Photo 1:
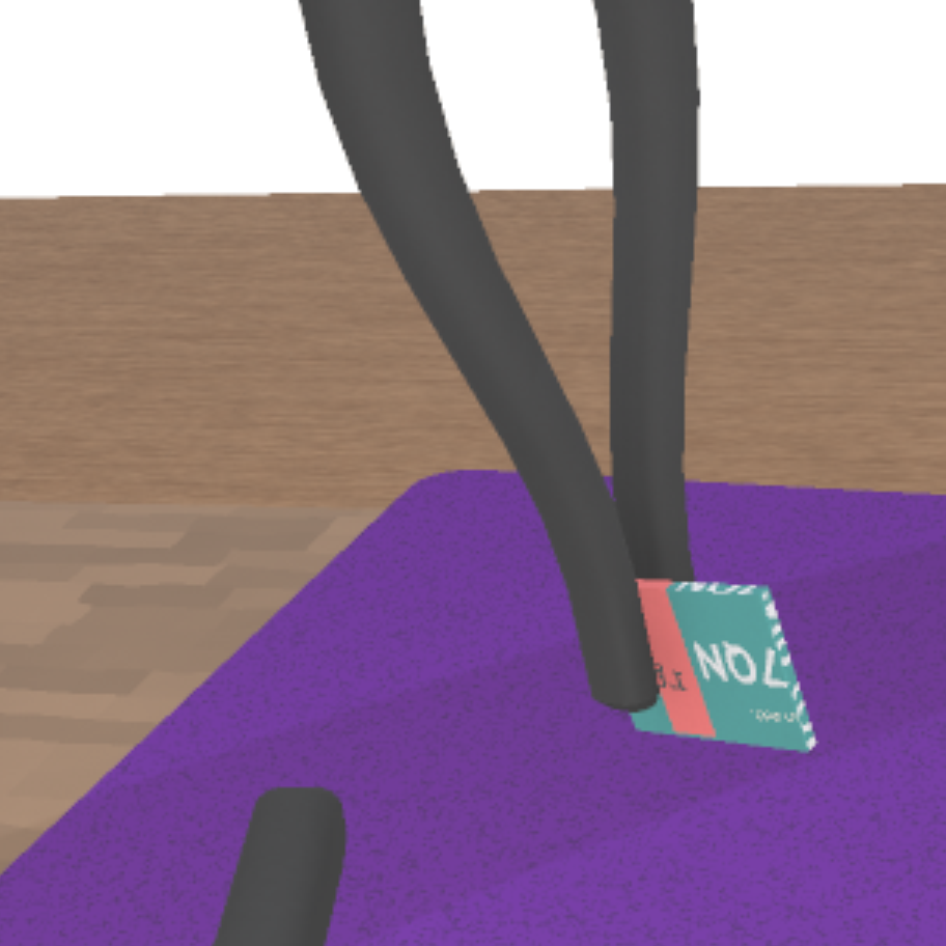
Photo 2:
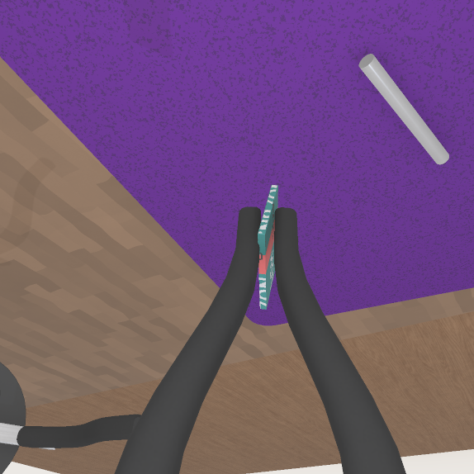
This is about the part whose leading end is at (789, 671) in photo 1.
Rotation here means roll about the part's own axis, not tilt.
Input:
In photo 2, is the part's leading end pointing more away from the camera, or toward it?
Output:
away

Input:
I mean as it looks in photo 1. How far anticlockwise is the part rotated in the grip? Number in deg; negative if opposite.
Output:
9
